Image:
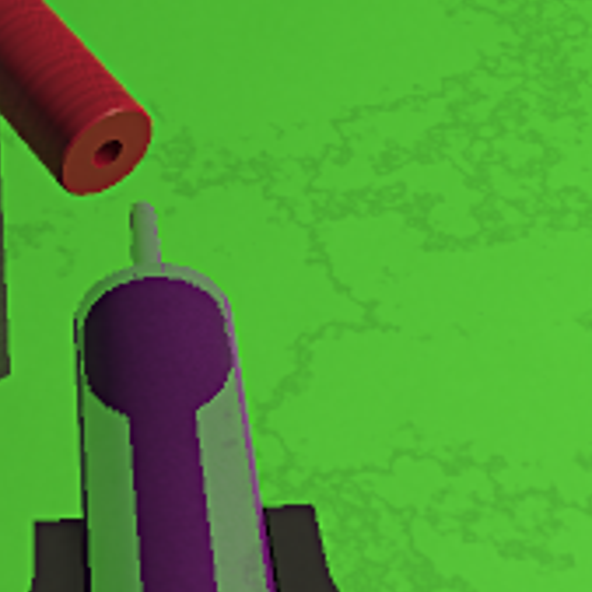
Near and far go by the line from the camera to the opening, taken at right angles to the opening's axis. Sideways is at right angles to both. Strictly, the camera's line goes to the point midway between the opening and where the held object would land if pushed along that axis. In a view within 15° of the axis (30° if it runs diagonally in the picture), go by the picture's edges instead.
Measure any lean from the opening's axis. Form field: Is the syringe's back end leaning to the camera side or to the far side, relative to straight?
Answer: The back end leans 26° to the camera side.

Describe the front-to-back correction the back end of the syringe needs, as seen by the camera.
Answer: Leaning away from the camera

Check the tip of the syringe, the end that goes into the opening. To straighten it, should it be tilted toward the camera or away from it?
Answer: Toward the camera

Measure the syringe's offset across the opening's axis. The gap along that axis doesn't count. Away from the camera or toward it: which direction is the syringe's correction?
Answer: Toward the camera.

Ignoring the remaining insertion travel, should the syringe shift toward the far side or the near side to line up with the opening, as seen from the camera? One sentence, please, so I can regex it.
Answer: It should shift toward the near side.

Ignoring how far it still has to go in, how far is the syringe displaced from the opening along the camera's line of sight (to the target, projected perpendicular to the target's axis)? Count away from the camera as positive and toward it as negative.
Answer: +2.2 mm

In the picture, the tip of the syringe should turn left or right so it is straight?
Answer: left

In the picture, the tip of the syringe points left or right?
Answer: right

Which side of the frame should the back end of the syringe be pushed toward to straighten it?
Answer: Right

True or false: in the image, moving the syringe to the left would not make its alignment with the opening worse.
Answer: False
